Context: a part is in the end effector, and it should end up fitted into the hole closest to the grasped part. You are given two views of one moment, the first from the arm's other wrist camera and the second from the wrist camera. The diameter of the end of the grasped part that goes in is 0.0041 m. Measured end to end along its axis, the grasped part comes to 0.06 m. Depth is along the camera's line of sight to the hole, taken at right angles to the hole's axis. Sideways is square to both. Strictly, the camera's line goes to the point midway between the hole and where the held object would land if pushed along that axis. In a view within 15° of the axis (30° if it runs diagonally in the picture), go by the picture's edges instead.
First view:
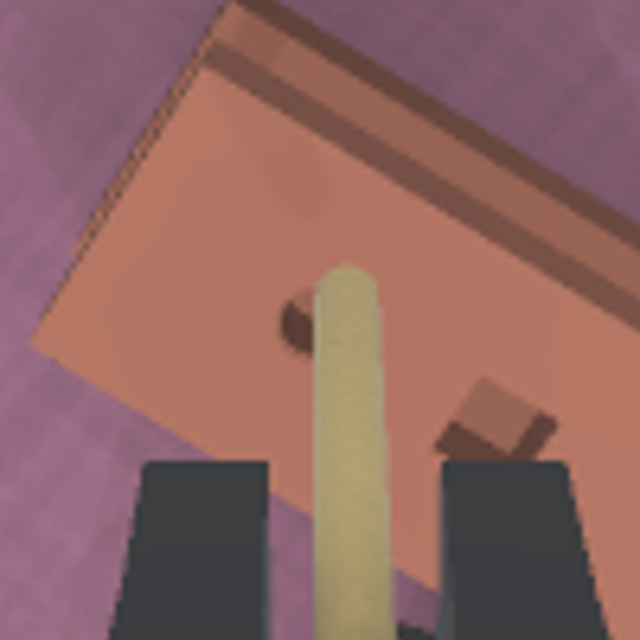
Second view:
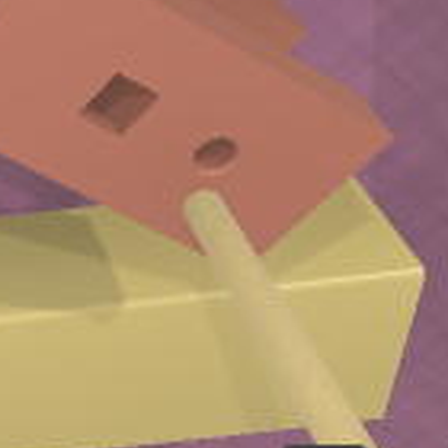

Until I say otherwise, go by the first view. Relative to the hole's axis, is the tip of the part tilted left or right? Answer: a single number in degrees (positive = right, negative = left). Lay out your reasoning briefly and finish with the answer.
Tip at [346, 296]
30 mm back along its center line: [351, 500]
If it were straight, that would be at [319, 464]
The difference has a component of 38.2 px right
At about 18.33 px/mm, that's 38.2 / 18.33 = 2.1 mm
Its rear end leans asin(2.1 / 30) = 4° that way, so its tip points left
Answer: -4

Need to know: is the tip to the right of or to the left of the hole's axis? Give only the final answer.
Right

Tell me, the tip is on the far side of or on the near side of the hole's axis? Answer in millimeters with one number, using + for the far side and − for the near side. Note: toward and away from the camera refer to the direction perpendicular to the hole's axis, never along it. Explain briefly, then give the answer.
The first view: tip at [346, 296], hole at [313, 324]
The second view: tip at [202, 205], hole at [216, 156]
Let g be the gap along the axis, d the offset away from the first view's camera, and s the offset to the right in the first view
s ≈ 1.8 mm
In the first view it looks -2.2 mm out along the axis: 0.32 g + 0.95 d - 0.01 s = -2.2
In the second view it looks 3.8 mm out along the axis: 0.72 g - 0.48 d - 0.5 s = 3.8
Solving: g = 4.1 mm, d = -3.7 mm
Answer: -3.7

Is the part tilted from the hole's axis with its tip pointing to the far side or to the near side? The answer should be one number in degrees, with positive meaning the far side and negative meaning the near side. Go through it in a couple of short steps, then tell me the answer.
If it were straight, the part would be seen about 18° from end-on
It's seen about 22° from end-on
Its rear end leans 22 - 18 = 4° to the far side, so its tip points to the near side
Answer: -4
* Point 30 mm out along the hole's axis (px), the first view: [280, 493]
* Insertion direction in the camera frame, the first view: [0.06, -0.21, 0.98]
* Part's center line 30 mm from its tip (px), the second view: [322, 407]
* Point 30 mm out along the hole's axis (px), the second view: [351, 362]
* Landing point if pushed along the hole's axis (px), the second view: [186, 181]
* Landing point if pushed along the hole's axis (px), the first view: [349, 277]

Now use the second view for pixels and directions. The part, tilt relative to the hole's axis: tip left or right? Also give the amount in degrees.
0°
